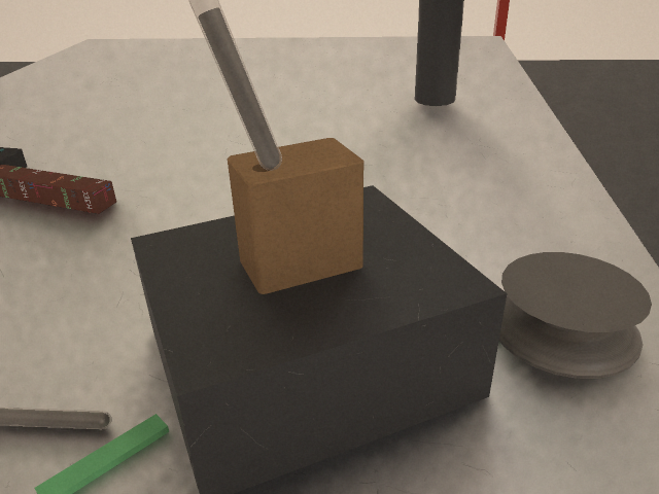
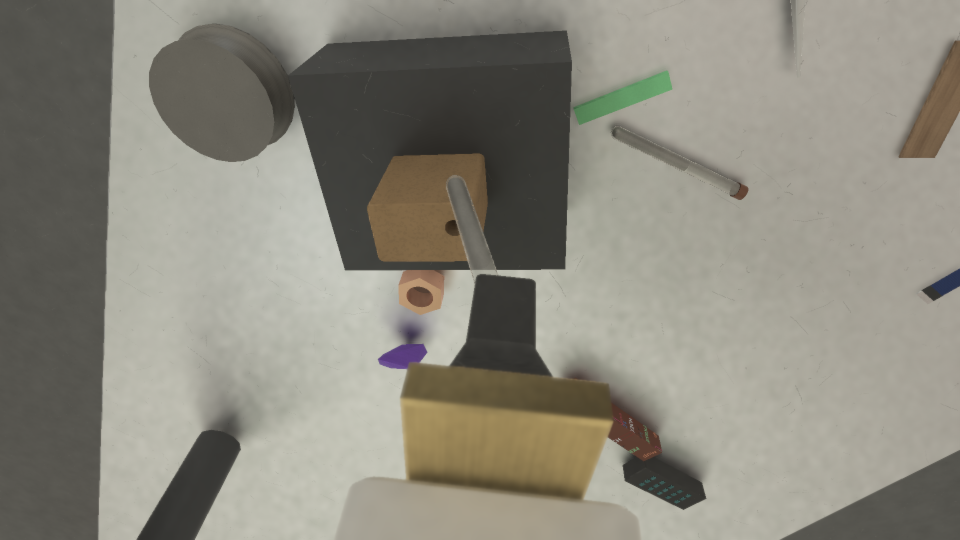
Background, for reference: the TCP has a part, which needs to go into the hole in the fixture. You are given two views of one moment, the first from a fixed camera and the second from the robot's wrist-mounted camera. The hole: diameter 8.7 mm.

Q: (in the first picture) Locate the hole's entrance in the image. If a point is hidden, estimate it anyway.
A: (263,167)
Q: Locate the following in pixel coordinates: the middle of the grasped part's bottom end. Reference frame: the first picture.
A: (274,168)
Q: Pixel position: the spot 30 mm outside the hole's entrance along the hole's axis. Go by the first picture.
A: (256,92)
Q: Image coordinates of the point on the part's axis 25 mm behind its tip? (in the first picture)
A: (246,101)
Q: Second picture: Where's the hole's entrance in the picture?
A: (454,228)
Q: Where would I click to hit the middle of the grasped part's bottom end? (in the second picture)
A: (454,180)
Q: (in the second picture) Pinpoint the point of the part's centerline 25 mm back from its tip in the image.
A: (465,214)
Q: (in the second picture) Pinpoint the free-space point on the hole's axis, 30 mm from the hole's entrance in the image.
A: (444,267)
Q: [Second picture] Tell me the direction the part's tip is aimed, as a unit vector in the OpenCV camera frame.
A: [-0.20, -0.63, 0.75]
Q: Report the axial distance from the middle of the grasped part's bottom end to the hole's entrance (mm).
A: 12
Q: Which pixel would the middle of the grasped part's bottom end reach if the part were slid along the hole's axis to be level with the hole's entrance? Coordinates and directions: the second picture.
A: (457,167)
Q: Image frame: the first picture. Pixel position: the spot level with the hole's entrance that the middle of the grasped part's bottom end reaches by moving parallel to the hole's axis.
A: (277,200)
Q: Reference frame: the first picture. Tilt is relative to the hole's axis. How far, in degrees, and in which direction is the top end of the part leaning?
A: 17° to the left
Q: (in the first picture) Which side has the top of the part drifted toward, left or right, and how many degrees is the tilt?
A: Left, 17°
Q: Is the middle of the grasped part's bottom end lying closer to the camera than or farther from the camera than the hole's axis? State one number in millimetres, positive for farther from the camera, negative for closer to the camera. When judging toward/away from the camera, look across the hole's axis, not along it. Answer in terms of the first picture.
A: -31
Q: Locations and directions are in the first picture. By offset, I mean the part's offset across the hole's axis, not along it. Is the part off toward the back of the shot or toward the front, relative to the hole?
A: Toward the front
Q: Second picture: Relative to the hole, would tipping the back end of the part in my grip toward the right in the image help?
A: No
